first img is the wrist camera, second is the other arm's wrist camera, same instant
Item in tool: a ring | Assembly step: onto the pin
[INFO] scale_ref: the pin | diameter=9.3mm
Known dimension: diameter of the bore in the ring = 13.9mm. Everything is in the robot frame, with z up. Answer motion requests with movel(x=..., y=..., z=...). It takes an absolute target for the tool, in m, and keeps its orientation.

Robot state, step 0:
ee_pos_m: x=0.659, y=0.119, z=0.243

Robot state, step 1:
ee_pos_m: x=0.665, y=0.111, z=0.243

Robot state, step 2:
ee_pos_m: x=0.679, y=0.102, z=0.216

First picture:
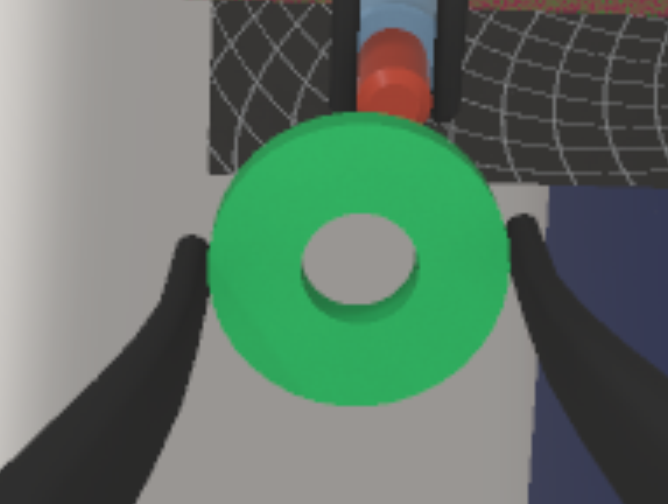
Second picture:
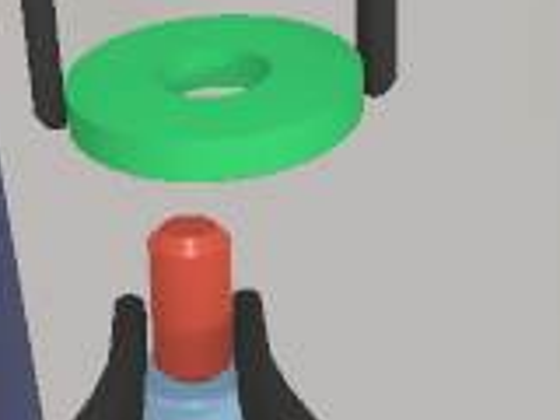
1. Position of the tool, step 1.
x=0.665, y=0.111, z=0.243
